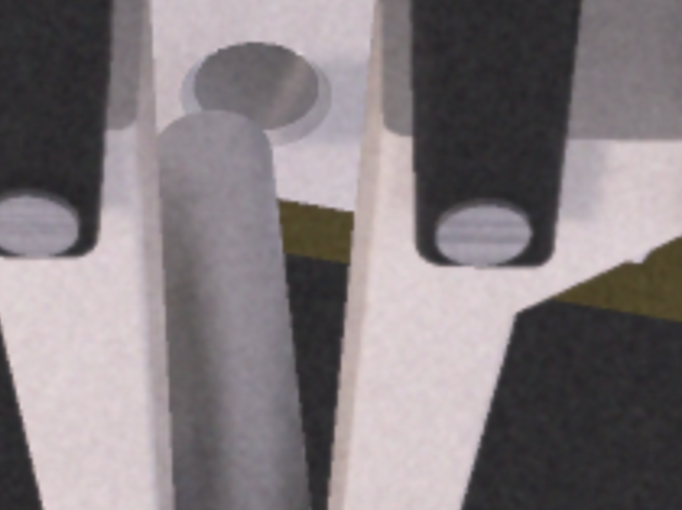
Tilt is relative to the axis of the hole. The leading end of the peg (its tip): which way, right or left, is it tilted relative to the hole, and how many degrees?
Left, 5°

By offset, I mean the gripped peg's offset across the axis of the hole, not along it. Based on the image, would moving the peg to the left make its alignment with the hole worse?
Yes

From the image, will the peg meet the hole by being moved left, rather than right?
No

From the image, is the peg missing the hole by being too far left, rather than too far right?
Yes

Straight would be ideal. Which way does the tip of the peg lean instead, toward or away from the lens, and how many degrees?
Away from the lens, 7°
